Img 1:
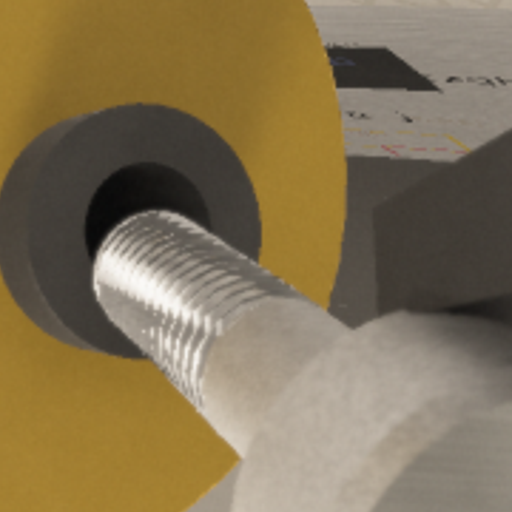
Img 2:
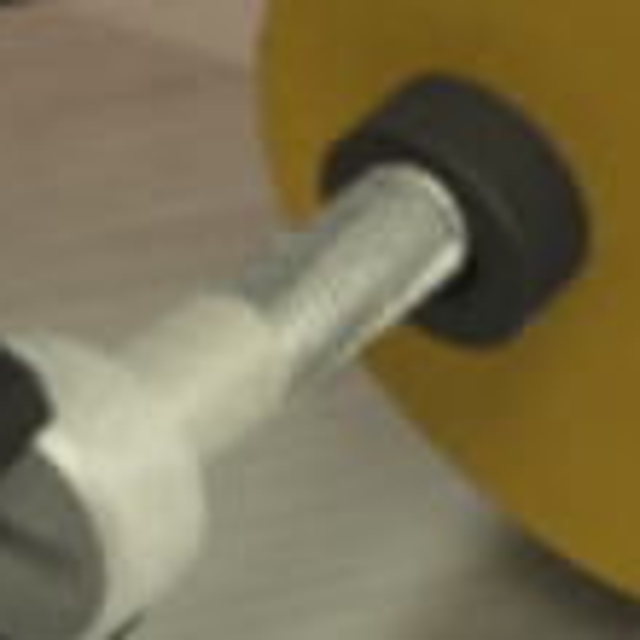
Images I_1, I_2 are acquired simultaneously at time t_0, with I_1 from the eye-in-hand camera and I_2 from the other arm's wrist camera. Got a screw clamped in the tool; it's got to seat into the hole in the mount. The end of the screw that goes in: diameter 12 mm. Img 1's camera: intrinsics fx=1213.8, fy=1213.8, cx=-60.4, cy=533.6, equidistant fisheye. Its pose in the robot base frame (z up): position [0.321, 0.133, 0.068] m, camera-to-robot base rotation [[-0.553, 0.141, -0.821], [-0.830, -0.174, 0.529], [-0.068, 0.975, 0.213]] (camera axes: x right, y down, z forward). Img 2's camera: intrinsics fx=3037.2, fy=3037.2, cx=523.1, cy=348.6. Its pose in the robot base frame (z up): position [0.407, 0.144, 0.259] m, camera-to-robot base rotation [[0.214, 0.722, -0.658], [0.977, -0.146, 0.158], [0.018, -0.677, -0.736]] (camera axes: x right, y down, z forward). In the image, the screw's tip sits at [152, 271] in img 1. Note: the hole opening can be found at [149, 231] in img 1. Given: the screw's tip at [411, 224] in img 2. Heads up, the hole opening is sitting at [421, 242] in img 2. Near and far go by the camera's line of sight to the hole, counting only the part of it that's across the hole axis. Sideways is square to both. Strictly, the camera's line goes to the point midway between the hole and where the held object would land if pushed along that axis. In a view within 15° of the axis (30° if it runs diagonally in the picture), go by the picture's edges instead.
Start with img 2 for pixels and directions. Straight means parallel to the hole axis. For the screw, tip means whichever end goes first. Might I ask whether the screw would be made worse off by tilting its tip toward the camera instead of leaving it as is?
No
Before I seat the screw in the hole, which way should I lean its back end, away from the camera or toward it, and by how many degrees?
Away from the camera, by 14.7 degrees.
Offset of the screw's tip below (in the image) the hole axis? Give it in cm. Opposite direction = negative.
-0.2
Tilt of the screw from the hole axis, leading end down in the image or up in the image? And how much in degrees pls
3.8 deg down
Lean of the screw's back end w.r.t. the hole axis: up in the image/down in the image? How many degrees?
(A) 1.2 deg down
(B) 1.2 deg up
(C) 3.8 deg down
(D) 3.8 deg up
D
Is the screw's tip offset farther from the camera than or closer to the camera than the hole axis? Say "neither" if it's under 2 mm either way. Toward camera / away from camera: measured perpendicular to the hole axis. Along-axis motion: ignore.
closer
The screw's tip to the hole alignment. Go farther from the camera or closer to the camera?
farther
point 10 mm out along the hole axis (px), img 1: [198, 231]
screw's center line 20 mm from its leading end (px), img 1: [235, 340]
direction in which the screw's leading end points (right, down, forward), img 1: [-0.16, -0.46, 0.87]
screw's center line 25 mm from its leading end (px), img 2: [250, 344]
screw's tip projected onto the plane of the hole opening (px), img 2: [422, 214]
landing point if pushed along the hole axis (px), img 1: [145, 270]
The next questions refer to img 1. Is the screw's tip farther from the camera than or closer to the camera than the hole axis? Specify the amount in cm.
0.0 cm
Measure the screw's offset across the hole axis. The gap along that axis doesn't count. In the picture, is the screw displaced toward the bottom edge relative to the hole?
Yes
